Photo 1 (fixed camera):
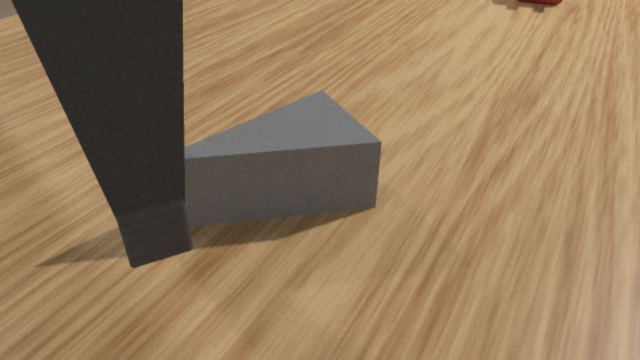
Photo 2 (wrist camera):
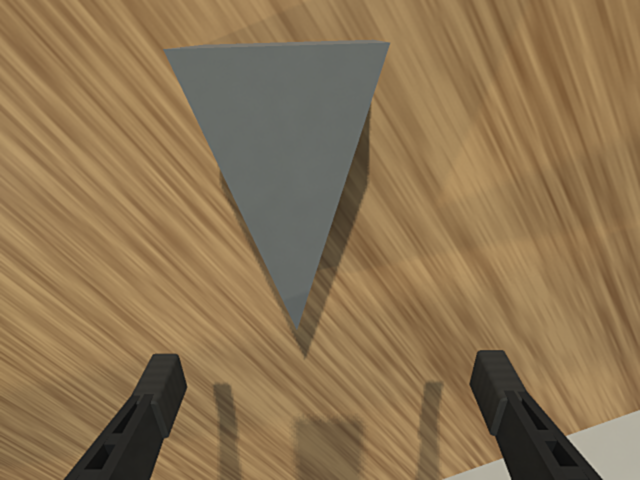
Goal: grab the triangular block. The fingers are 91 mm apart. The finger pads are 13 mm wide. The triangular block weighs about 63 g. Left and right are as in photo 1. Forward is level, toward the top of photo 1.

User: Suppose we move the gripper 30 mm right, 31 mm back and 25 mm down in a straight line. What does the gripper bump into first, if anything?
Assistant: The triangular block
